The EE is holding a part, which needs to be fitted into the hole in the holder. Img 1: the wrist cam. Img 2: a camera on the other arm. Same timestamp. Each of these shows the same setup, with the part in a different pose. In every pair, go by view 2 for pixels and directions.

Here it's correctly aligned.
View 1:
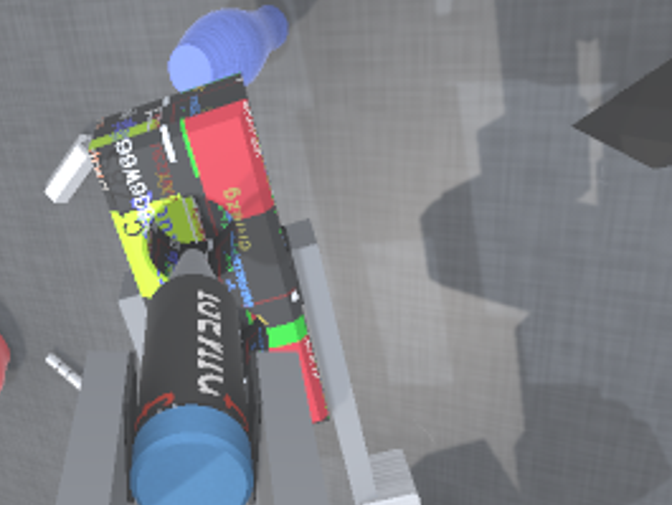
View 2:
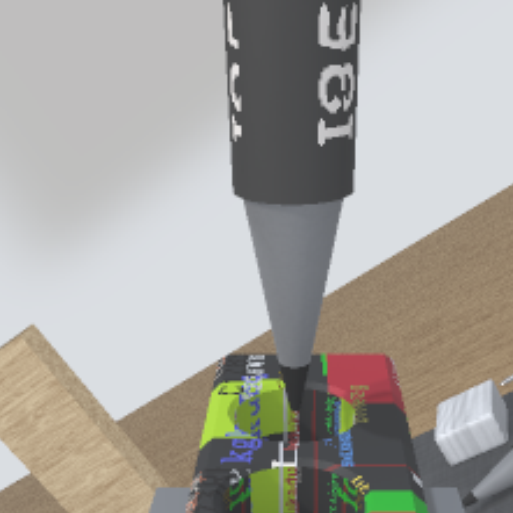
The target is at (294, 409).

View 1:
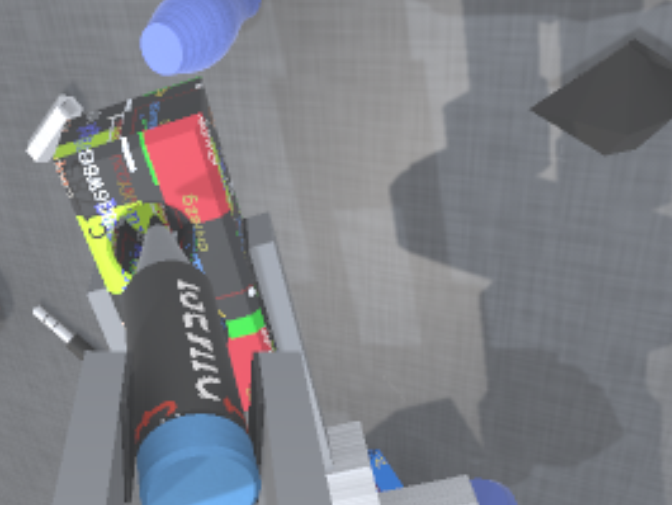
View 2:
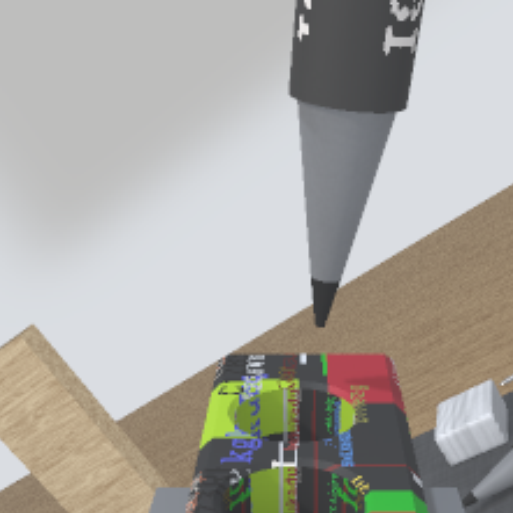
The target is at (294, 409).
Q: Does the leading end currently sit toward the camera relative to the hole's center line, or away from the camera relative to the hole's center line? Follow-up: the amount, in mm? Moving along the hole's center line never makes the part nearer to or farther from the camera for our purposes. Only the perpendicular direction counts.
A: 12 mm away
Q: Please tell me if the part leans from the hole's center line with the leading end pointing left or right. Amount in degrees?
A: 6.0° left
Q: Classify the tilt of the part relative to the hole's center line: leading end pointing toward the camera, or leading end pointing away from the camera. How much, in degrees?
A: 2.2° away

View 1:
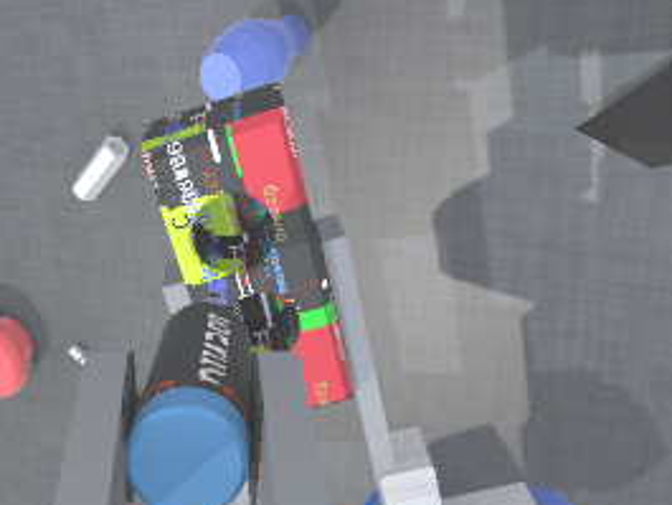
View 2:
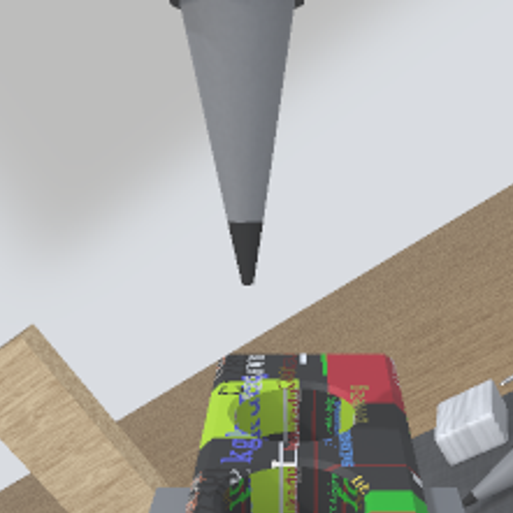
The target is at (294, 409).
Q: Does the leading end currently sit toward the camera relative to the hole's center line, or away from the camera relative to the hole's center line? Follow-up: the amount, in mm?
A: 4 mm toward
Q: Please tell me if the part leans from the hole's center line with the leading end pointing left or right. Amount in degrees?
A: 0.0°
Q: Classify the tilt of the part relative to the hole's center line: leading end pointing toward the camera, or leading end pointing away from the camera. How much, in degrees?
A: 11.3° toward
